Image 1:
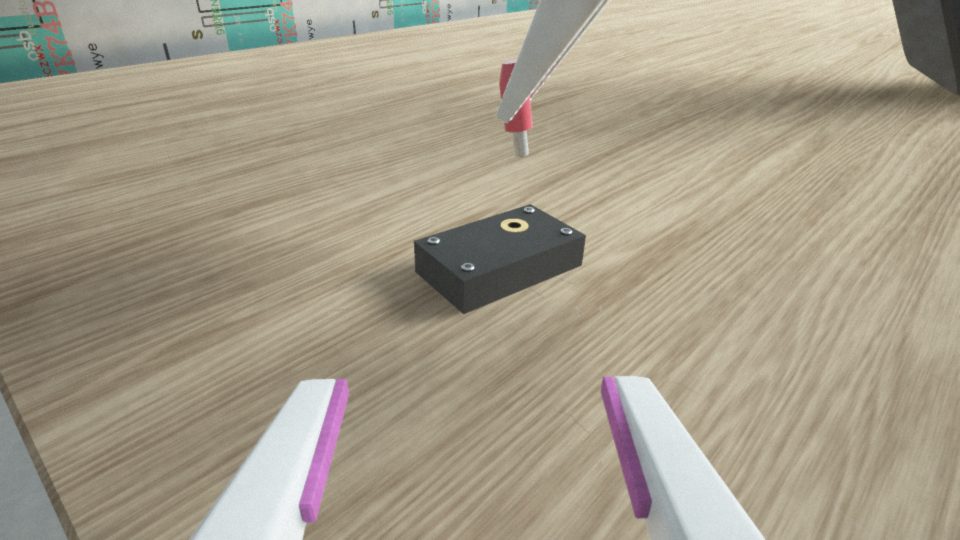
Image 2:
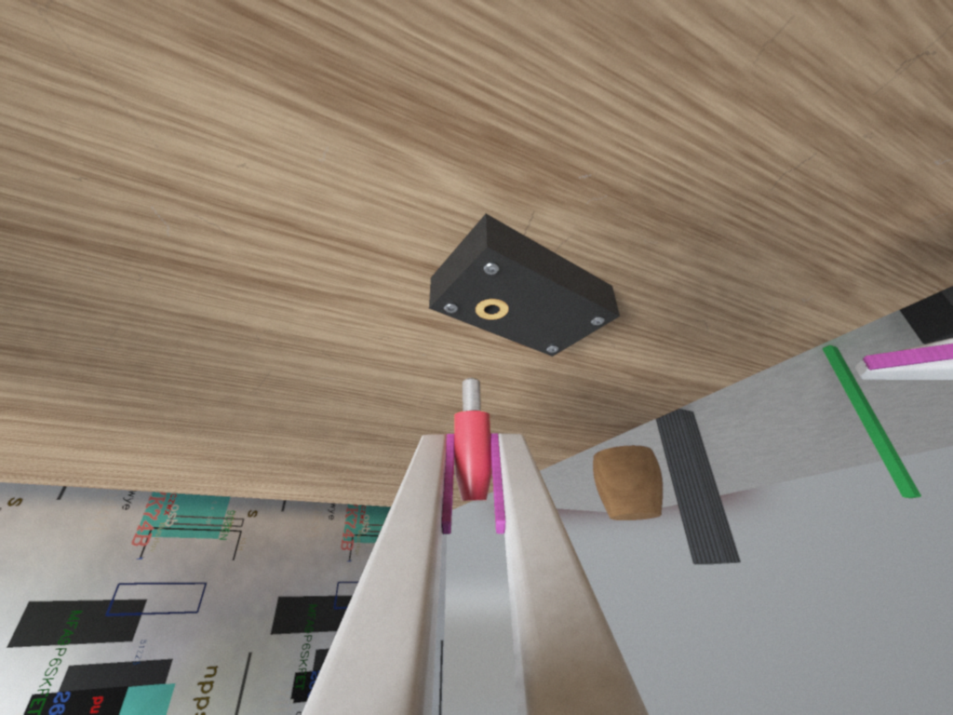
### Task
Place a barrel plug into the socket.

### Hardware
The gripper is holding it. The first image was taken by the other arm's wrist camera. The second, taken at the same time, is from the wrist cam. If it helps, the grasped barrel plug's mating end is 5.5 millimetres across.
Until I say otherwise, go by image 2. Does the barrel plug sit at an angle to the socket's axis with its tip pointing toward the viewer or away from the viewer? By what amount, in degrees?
10° toward
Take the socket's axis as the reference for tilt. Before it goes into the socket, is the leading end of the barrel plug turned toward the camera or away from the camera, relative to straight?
toward
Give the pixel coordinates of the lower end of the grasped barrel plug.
(471, 379)
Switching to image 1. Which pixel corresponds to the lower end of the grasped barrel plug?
(521, 156)
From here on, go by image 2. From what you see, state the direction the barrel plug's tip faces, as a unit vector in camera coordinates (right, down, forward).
[-0.03, -0.93, 0.35]
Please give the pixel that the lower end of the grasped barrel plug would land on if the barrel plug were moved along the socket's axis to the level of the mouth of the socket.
(470, 310)
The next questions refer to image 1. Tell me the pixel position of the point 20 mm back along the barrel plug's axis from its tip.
(515, 103)
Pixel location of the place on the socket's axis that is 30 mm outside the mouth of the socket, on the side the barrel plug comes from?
(518, 153)
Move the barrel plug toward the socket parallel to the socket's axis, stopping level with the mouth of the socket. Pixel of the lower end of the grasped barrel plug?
(518, 217)
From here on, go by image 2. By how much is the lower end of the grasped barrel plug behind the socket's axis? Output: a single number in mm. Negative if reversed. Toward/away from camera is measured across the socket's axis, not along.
0
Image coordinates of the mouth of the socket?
(491, 309)
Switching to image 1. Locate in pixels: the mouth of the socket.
(514, 225)
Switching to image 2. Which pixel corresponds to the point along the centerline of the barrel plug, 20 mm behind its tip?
(473, 445)
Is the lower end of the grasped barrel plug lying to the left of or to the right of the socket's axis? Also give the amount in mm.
7 mm left
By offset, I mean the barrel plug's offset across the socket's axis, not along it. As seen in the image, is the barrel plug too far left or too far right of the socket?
Too far left
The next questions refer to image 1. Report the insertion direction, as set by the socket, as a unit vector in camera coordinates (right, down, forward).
[-0.02, 0.84, 0.54]
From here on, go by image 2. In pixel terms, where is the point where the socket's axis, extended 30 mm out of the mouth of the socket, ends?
(495, 389)
